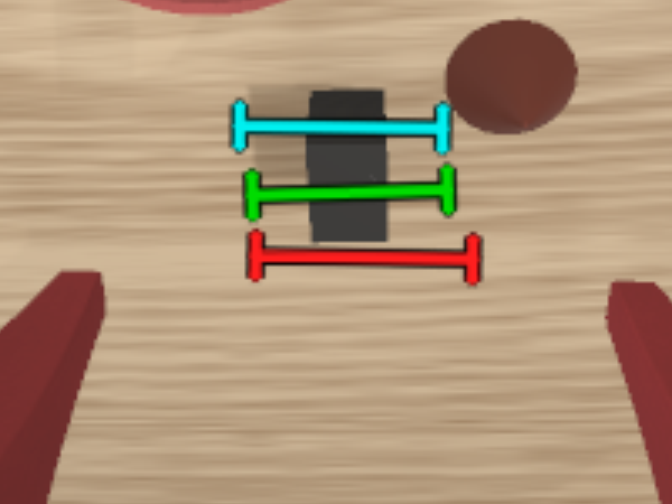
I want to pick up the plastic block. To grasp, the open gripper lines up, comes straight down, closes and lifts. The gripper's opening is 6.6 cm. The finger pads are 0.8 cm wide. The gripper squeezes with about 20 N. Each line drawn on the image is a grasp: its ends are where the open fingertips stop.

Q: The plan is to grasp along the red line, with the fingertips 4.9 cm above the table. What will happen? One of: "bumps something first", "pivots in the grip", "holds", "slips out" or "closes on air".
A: closes on air
